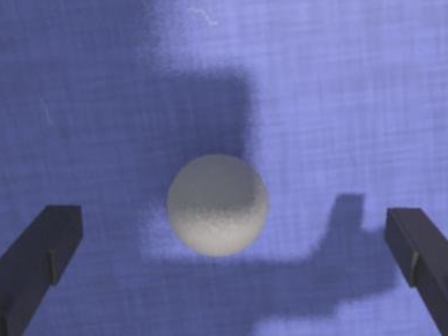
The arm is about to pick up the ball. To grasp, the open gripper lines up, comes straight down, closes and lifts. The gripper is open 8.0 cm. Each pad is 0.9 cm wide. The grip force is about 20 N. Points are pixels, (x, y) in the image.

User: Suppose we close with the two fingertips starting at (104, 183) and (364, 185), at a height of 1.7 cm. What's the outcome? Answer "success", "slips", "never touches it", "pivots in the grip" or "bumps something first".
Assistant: success
